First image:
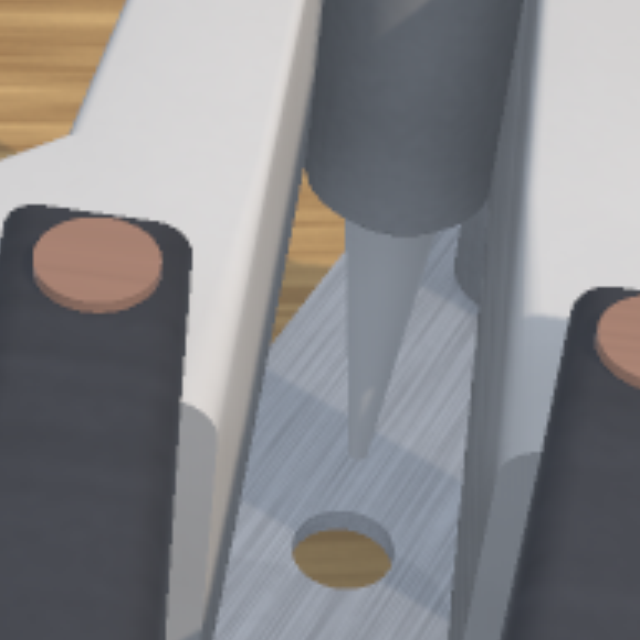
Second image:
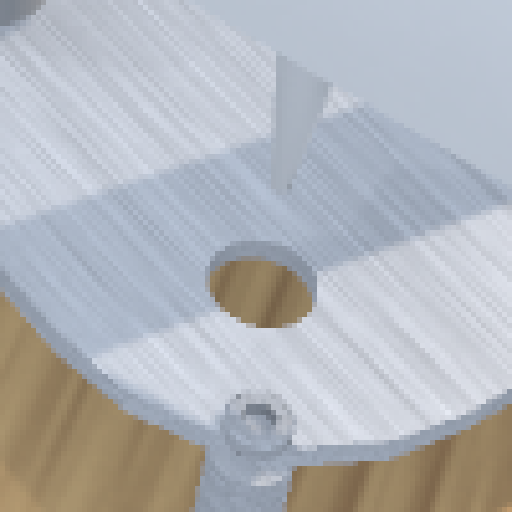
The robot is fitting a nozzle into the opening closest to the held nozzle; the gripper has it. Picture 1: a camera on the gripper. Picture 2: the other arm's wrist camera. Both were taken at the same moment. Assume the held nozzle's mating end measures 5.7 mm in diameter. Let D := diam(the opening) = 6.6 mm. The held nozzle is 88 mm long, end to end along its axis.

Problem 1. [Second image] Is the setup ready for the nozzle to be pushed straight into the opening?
Yes. It's lined up and straight, so guide it straight in.
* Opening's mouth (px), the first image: (343, 549)
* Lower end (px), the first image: (358, 453)
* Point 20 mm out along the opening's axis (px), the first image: (375, 324)
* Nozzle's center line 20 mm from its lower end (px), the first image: (393, 207)
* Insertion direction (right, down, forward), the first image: [-0.14, 0.72, 0.68]
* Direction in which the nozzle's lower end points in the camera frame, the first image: [-0.14, 0.73, 0.67]
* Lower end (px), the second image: (280, 185)
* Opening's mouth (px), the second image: (262, 283)
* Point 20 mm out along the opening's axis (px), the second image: (314, 55)
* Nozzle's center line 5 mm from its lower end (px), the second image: (293, 128)
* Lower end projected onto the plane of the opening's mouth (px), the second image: (259, 280)
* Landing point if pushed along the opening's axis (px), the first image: (344, 546)
